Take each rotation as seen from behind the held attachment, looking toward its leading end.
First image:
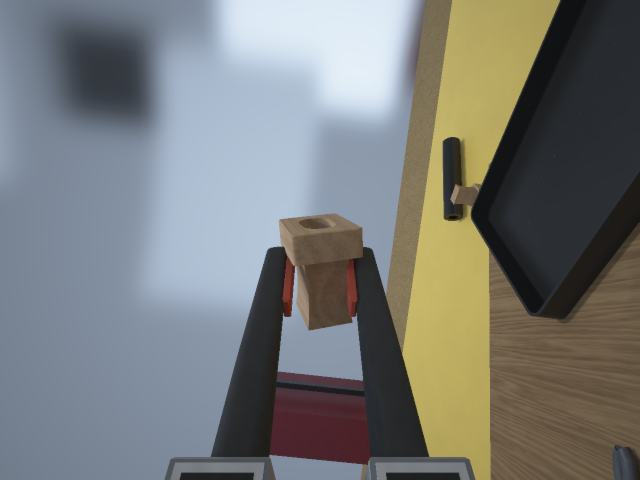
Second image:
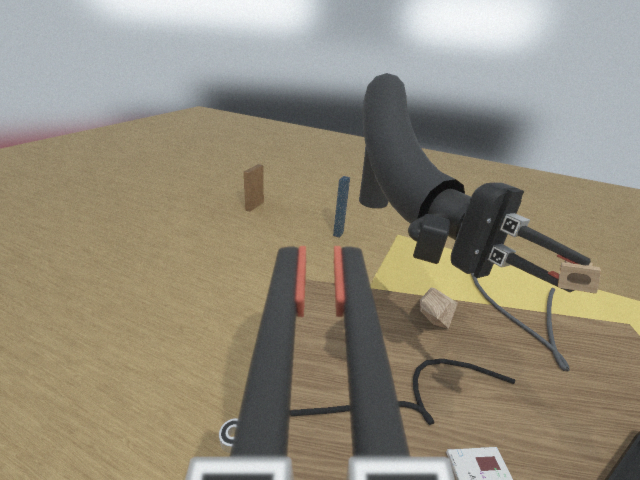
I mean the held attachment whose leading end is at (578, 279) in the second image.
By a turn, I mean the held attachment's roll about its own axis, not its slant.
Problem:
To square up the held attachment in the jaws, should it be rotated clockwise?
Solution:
no
